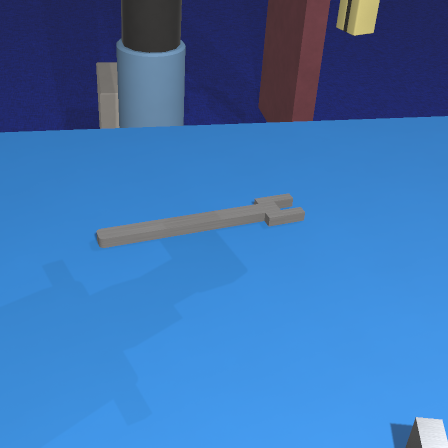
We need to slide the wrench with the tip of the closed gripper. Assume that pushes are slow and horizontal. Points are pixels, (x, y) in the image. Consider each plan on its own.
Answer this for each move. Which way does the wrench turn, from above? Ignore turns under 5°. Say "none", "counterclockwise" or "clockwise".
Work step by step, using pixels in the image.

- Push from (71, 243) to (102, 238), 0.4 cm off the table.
Center of mass: (211, 220)
The line of the push goes through the center of mass.
That leaves almost no lever to turn it.
Answer: none

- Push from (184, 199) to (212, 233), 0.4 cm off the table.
Center of mass: (211, 220)
Looking along the push, its line passes 0.7 cm right of the center of mass.
Pushing on the right turns it counterclockwise.
Answer: counterclockwise

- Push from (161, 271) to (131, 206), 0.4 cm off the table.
Center of mass: (211, 220)
Looking along the push, its line passes 5.8 cm left of the center of mass.
Pushing on the left turns it clockwise.
Answer: clockwise
